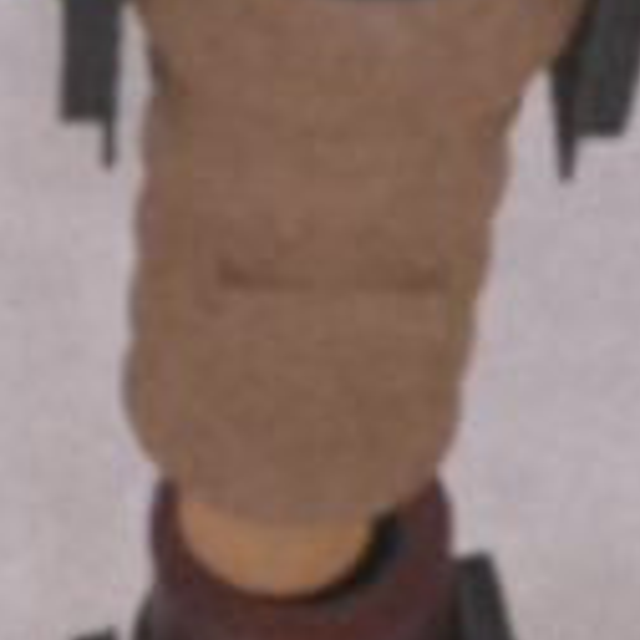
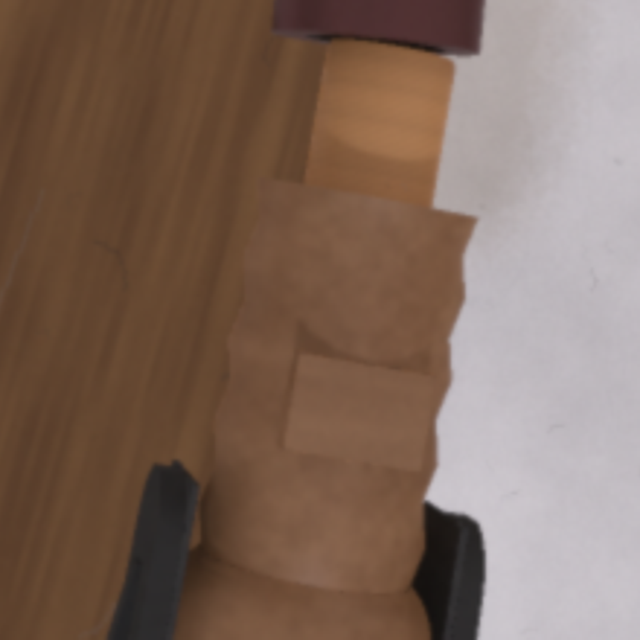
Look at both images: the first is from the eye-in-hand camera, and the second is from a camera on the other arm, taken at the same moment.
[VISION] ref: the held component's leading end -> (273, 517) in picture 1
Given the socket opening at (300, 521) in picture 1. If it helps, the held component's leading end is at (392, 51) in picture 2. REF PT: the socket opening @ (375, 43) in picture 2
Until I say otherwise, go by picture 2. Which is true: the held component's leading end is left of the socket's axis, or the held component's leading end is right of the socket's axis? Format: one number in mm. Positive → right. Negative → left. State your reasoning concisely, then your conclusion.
Leading end at (392, 51), socket at (375, 43)
Gap along the axis ≈ 0.5 mm
Pushed straight in, it lands at (393, 45)
Its miss has a component of 18.1 px right
Scale that way ≈ 11.22 px/mm
Offset = 18.1 / 11.22 = 1.6 mm
Answer: 1.6
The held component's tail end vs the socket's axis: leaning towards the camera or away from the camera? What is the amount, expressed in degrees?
Towards, 2°
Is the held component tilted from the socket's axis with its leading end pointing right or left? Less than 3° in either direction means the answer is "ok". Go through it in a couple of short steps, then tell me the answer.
Leading end at (392, 51)
30 mm back along its center line: (335, 387)
If it were straight, that would be at (357, 389)
The difference has a component of 22.9 px left
At about 11.44 px/mm, that's 22.9 / 11.44 = 2.0 mm
Its tail end leans asin(2.0 / 30) = 4° that way, so its leading end points right
Answer: Right
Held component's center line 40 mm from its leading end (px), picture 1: (333, 78)
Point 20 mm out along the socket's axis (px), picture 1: (305, 316)
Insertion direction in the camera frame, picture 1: [0.04, 0.67, 0.74]
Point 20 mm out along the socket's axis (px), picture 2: (351, 267)
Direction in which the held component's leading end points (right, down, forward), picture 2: [0.18, -0.98, 0.12]
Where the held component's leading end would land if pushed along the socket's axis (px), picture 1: (273, 522)
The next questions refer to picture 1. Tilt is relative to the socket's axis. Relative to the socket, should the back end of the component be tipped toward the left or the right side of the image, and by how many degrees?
Toward the left side, 4 degrees
